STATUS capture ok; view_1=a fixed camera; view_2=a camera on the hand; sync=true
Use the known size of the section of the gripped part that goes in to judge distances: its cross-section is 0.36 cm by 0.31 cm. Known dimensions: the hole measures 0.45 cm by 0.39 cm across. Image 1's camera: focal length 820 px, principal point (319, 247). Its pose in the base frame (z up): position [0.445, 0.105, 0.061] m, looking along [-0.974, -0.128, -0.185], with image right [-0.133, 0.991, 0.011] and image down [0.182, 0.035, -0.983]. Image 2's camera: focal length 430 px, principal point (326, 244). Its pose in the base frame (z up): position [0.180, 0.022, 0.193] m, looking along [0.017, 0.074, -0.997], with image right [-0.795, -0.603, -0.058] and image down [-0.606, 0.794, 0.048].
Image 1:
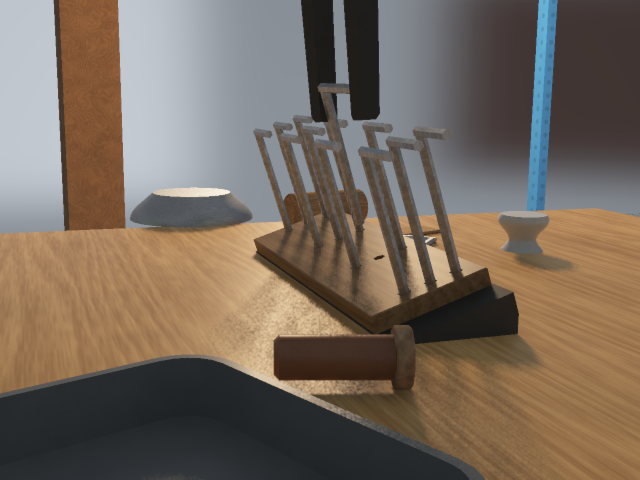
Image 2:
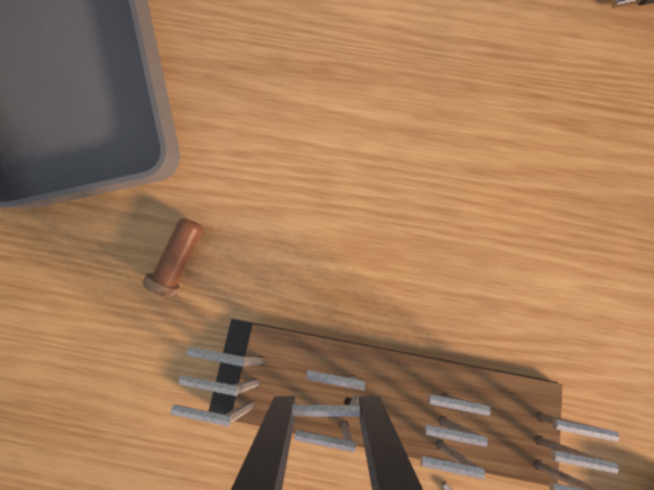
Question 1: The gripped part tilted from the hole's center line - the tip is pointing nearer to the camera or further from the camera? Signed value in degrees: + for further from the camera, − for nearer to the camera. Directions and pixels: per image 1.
4
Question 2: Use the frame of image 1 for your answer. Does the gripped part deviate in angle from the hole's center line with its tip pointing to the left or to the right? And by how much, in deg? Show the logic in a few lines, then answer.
Tip at (360, 224)
50 mm back along its center line: (327, 98)
If it were straight, that would be at (323, 98)
The difference has a component of 3.3 px to the right
At about 2.74 px/mm, that's 3.3 / 2.74 = 1.2 mm
Its back end leans asin(1.2 / 50) = 1° that way, so its tip points to the left
Answer: 1 deg left
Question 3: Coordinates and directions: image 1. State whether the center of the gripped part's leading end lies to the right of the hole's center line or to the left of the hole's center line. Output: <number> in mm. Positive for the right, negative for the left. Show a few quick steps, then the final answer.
Tip at (360, 224), hole at (379, 257)
Gap along the axis ≈ 14.7 mm
Pushed straight in, it lands at (370, 259)
Its miss has a component of 9.0 px to the left
Scale that way ≈ 2.57 px/mm
Offset = 9.0 / 2.57 = 3.5 mm
Answer: -3.5
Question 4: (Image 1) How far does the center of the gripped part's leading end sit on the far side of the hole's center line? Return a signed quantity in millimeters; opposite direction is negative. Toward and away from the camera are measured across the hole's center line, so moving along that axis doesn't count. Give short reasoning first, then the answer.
Tip at (360, 224), hole at (379, 257)
Gap along the axis ≈ 14.7 mm
Pushed straight in, it lands at (370, 259)
Its miss has a component of 1.0 px further from the camera
Scale that way ≈ 0.79 px/mm
Offset = 1.0 / 0.79 = 1.3 mm
Answer: 1.3
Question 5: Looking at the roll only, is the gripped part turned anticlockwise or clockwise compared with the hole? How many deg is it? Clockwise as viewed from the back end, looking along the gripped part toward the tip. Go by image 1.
Hard to tell from this view: somewhere between 10 deg clockwise and 20 deg anticlockwise. A closer look or another angle would help.
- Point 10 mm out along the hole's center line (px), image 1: (372, 233)
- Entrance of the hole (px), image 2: (348, 401)
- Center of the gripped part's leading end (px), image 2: (356, 398)
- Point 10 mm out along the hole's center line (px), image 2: (349, 403)
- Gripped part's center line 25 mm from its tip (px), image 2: (355, 403)
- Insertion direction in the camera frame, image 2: [0.00, 0.26, 0.97]
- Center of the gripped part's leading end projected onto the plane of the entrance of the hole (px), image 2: (354, 396)
